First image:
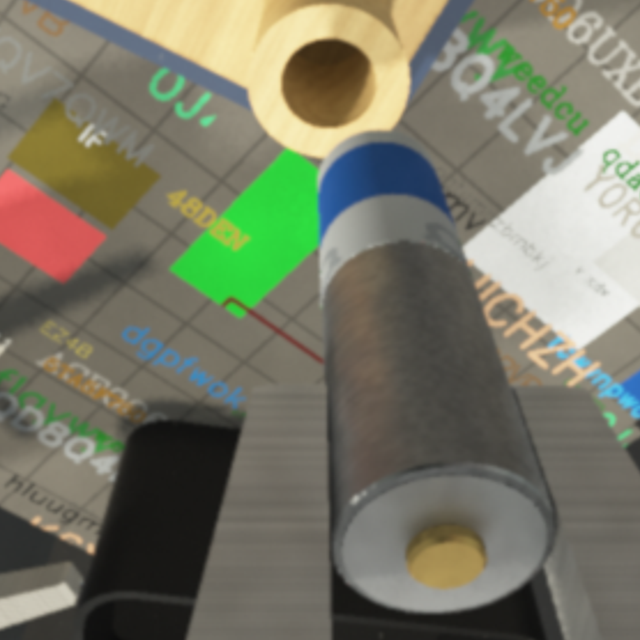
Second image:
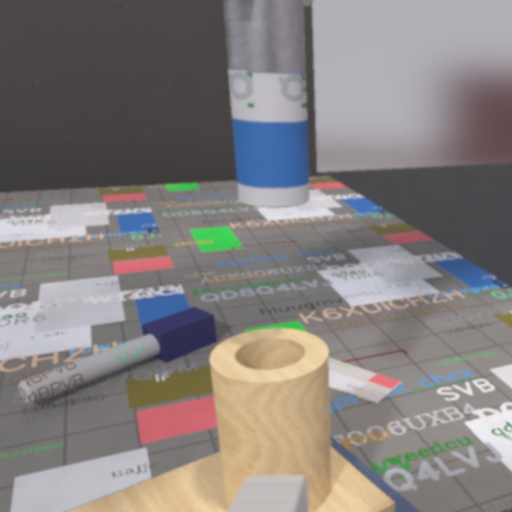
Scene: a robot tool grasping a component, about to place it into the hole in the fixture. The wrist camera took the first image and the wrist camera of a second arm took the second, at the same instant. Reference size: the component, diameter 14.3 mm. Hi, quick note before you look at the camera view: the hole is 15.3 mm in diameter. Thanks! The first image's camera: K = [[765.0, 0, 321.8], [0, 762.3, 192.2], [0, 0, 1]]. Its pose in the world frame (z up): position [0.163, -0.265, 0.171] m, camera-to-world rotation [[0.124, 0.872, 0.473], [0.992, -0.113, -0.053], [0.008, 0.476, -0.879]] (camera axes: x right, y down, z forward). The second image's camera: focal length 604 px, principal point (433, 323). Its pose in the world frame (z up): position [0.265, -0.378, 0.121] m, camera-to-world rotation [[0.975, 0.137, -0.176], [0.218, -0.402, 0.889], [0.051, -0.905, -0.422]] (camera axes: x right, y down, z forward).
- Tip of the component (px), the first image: (376, 182)
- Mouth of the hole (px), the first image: (328, 84)
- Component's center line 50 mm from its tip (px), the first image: (444, 547)
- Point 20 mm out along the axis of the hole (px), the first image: (330, 136)
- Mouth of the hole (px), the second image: (270, 353)
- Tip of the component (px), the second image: (274, 200)
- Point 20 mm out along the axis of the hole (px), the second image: (264, 269)
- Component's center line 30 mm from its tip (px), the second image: (265, 41)
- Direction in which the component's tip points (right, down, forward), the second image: [-0.05, 0.91, 0.41]
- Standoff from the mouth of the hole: 33.5 mm
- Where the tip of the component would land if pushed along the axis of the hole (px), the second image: (283, 343)
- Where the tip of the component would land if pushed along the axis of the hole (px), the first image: (361, 84)
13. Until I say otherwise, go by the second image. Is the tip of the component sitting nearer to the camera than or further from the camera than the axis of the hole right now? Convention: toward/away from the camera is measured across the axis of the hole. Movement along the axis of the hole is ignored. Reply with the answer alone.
Further
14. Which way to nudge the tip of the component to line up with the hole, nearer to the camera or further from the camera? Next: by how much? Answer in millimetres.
Nearer, 4.3 mm
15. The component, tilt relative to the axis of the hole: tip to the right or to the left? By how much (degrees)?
0 degrees
